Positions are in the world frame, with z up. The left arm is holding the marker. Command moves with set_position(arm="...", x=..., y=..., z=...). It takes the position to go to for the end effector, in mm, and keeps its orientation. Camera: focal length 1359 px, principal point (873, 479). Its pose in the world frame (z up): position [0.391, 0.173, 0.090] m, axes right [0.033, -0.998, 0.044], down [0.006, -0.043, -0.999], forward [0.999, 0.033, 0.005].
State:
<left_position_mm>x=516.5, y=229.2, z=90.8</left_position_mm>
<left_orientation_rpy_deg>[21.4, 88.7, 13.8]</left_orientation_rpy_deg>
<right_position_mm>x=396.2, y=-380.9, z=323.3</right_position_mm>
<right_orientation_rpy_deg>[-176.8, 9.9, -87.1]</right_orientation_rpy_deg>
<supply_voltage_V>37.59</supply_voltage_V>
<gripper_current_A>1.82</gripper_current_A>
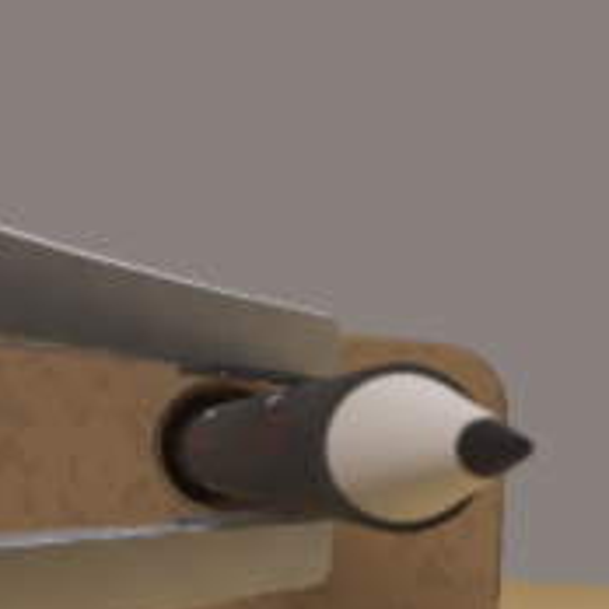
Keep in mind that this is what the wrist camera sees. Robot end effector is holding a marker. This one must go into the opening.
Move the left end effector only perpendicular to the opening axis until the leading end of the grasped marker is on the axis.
set_position(arm="left", x=517.1, y=228.2, z=90.8)
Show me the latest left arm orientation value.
[21.4, 88.7, 13.8]
